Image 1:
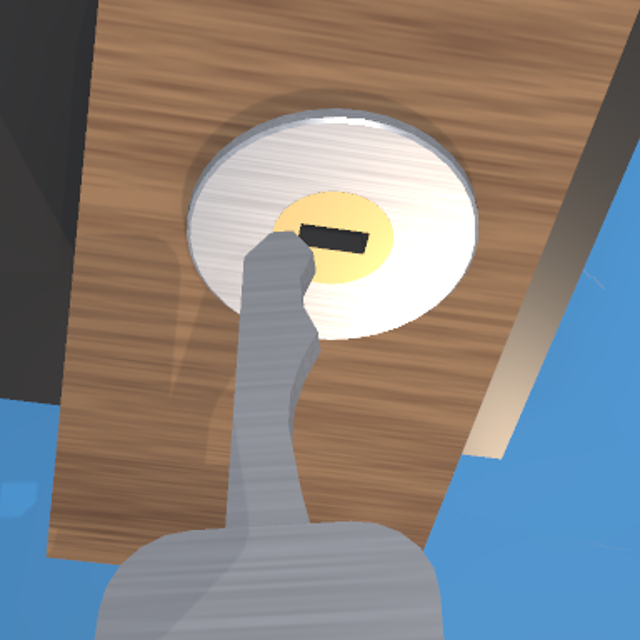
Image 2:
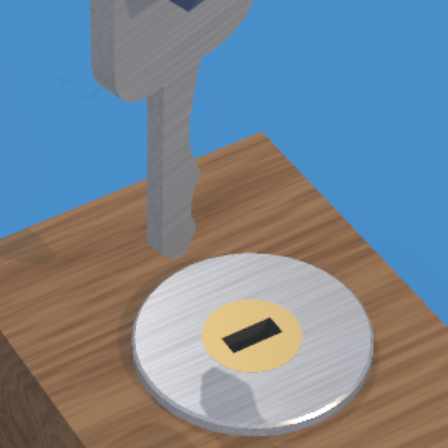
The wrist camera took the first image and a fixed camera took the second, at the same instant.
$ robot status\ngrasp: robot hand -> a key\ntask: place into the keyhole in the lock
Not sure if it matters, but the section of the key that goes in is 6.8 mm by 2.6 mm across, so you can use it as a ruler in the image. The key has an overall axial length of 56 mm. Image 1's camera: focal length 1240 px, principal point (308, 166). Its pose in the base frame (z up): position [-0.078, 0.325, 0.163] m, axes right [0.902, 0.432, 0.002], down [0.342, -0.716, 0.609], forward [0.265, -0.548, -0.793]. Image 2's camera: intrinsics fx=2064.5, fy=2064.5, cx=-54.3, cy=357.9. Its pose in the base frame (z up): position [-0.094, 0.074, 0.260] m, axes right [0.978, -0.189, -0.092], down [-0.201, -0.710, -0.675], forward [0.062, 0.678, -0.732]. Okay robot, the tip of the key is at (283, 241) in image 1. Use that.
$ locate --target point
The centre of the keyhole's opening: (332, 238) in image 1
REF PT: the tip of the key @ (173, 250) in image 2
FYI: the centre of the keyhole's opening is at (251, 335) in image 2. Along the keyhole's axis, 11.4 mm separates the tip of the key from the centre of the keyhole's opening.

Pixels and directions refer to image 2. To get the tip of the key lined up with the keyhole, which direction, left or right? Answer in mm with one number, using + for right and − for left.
10.0
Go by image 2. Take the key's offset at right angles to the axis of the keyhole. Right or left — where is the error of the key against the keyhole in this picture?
Left
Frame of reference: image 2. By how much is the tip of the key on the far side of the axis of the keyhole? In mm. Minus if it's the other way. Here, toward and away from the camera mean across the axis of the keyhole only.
3.9
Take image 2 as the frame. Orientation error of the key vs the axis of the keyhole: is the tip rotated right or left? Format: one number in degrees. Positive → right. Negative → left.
-1
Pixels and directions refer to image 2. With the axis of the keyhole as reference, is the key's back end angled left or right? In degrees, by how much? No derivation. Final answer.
right, 1°
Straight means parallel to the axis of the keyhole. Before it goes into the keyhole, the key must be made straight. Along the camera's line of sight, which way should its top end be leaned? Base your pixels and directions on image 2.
Away from the camera
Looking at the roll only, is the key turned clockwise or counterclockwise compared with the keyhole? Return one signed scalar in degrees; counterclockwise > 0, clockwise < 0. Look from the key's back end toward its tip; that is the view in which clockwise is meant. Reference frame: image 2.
17
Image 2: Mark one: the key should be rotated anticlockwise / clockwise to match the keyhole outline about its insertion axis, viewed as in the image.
clockwise
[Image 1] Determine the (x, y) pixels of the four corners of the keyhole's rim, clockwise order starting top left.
(301, 223), (369, 232), (363, 254), (296, 244)
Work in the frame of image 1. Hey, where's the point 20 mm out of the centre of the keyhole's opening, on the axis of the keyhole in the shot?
(336, 380)
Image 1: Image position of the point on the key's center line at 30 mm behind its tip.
(274, 518)
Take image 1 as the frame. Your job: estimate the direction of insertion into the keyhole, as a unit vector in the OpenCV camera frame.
[0.00, -0.61, 0.79]
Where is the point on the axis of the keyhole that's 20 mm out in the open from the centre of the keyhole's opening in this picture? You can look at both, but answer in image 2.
(254, 222)
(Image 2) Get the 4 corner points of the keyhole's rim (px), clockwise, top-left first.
(221, 338), (270, 317), (282, 332), (233, 353)
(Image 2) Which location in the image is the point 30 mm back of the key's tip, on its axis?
(175, 72)
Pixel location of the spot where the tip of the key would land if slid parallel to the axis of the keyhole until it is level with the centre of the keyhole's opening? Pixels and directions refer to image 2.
(174, 313)
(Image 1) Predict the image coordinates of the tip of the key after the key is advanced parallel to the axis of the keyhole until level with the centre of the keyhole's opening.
(285, 166)
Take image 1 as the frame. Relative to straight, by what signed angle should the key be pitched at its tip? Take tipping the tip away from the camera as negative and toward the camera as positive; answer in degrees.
-3°
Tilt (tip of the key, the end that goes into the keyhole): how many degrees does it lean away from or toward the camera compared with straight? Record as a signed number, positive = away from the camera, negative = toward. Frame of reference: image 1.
-3°
